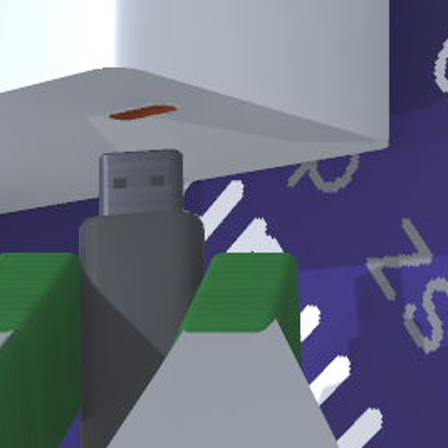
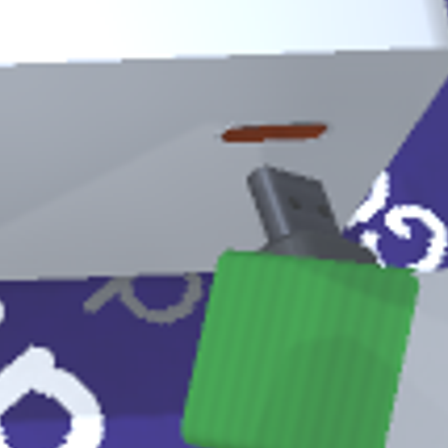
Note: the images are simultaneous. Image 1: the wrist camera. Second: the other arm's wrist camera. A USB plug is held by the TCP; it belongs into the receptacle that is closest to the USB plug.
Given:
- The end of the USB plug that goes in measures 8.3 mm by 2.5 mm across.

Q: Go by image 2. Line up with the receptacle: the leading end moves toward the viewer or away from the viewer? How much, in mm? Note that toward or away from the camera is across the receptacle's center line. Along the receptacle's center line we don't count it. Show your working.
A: Image 2: leading end at (283, 179), receptacle at (274, 132)
Image 1: leading end at (140, 154), receptacle at (142, 112)
Let g be the gap along the axis, d the offset away from image 2's camera, and s the offset to the right in image 2
s ≈ 0.1 mm
In image 2 it looks 3.8 mm out along the axis: 0.9 g + 0.43 d = 3.8
In image 1 it looks -0.1 mm across the axis (right is positive): 0.93 d + 0.38 s = -0.1
Solving: g = 4.3 mm, d = -0.1 mm
Final answer: Away, 0.1 mm

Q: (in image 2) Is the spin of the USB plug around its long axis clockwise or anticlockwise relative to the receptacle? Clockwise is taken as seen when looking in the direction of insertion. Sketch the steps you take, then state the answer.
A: Across its leading end, its midline runs from (271, 187) to (295, 171)
Matched to the receptacle, that would run from (279, 187) to (287, 171)
So it's rolled about 36° clockwise
Final answer: Clockwise

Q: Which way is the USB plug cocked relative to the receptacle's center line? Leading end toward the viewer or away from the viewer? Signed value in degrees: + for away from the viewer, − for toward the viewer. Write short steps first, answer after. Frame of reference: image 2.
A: If it were straight, the USB plug would be seen about 65° from end-on
It's seen about 65° from end-on
Its rear end leans 65 - 65 = 0°
Final answer: 0
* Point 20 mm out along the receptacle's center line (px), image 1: (138, 312)
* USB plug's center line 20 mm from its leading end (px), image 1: (144, 351)
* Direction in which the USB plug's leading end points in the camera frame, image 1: [-0.07, -0.97, 0.24]
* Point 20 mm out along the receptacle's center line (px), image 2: (317, 361)
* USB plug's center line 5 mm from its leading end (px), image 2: (303, 233)
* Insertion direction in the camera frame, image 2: [-0.06, -0.91, 0.41]
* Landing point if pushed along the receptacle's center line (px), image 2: (274, 131)
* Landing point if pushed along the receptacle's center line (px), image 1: (141, 112)

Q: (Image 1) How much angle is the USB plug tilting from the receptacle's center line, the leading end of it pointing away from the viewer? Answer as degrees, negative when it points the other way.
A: 8
